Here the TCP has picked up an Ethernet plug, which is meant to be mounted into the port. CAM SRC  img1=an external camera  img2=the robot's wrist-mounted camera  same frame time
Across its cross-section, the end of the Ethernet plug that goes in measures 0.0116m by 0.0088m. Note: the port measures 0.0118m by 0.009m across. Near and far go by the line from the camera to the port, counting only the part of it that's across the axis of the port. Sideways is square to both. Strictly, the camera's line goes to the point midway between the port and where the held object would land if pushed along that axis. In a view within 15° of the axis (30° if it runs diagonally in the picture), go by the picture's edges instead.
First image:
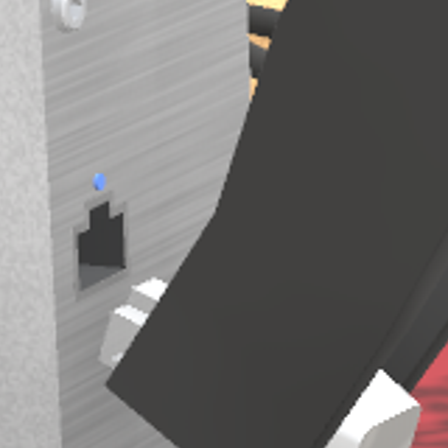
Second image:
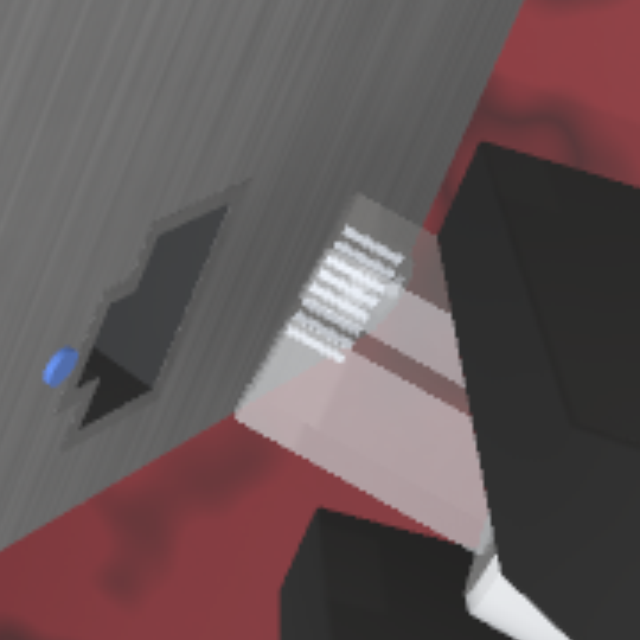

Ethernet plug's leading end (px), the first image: (130, 323)
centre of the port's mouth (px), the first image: (101, 251)
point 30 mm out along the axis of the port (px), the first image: (340, 272)
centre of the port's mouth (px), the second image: (155, 314)
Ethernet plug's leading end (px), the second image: (293, 303)
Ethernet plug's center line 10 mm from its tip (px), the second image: (460, 396)
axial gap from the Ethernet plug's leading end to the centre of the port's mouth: 3.4 mm
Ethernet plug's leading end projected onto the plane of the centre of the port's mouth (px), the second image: (243, 269)
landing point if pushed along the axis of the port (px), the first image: (105, 321)
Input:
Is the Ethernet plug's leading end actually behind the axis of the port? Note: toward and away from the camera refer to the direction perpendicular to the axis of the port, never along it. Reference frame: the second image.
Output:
yes
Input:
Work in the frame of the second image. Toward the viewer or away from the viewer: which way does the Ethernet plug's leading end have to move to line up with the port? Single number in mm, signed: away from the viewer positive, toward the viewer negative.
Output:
-7.1
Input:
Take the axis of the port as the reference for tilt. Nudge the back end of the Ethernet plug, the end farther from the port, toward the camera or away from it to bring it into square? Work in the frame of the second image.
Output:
Toward the camera
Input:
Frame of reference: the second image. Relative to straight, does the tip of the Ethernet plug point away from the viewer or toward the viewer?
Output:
toward
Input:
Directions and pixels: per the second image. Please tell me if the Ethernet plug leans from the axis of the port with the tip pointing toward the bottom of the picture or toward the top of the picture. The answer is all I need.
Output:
down
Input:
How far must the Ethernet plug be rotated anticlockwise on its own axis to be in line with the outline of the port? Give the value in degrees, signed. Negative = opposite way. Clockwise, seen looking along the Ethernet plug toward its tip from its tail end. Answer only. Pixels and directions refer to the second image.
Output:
-1
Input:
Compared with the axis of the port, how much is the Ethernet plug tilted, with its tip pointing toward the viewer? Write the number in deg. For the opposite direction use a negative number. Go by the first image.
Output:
0
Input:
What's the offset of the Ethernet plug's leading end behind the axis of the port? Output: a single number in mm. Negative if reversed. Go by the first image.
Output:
2.4
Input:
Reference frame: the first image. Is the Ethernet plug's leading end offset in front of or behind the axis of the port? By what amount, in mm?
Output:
behind, 2.4 mm
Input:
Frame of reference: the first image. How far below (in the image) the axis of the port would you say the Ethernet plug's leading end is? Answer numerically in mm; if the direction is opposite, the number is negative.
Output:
8.0
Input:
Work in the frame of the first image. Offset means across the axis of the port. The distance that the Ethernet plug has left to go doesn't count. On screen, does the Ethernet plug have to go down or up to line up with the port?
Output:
Up
